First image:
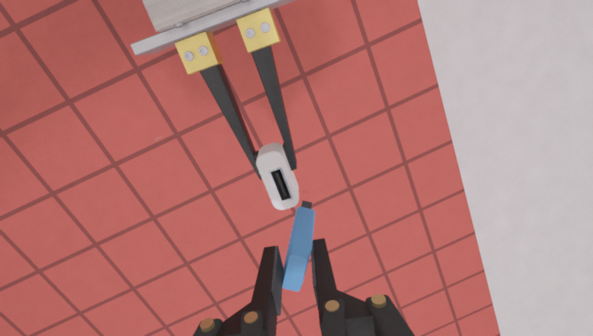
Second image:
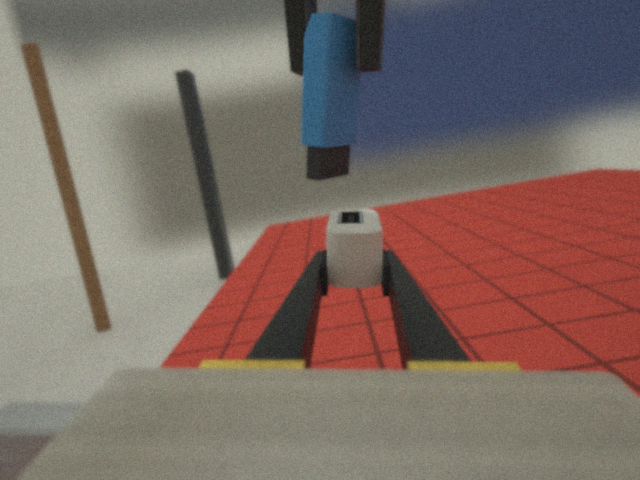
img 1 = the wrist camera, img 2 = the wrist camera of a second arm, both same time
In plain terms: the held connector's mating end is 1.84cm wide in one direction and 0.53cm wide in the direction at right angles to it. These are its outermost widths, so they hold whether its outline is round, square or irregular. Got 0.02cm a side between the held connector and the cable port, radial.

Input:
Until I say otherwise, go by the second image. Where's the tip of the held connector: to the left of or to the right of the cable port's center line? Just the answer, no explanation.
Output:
Left
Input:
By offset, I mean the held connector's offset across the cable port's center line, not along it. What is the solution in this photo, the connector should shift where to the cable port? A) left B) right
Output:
B
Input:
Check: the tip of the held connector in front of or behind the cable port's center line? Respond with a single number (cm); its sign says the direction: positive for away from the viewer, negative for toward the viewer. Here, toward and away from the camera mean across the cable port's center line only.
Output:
1.7
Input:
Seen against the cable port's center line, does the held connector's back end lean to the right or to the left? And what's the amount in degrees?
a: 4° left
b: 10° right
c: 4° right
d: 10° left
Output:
c
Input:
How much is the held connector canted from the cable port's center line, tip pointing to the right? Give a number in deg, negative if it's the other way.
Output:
-4
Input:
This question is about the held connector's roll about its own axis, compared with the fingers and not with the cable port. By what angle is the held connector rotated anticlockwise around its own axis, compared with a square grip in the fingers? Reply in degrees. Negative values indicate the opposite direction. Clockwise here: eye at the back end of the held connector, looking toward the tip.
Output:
-22
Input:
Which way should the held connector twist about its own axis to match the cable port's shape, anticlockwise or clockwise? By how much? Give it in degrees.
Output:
Anticlockwise, 31°
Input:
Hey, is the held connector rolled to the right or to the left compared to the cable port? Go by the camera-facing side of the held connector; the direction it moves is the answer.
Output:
Left
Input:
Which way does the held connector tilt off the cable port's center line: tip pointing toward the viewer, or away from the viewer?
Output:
Away
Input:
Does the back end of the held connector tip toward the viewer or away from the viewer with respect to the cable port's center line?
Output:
Toward
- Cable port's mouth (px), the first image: [281, 185]
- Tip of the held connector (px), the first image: [303, 216]
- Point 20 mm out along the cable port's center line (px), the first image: [279, 202]
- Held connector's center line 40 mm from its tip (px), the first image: [296, 259]
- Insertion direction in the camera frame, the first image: [0.00, -0.38, 0.93]
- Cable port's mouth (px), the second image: [350, 217]
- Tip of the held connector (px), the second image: [328, 176]
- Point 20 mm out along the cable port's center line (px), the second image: [349, 151]
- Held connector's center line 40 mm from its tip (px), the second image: [334, 51]
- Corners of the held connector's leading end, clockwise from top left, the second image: [306, 178], [336, 172], [348, 174], [319, 181]
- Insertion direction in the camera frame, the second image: [0.03, 0.98, 0.22]
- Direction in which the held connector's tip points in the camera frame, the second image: [-0.04, 0.96, 0.29]
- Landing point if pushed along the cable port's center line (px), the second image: [329, 208]
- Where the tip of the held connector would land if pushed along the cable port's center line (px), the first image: [303, 206]
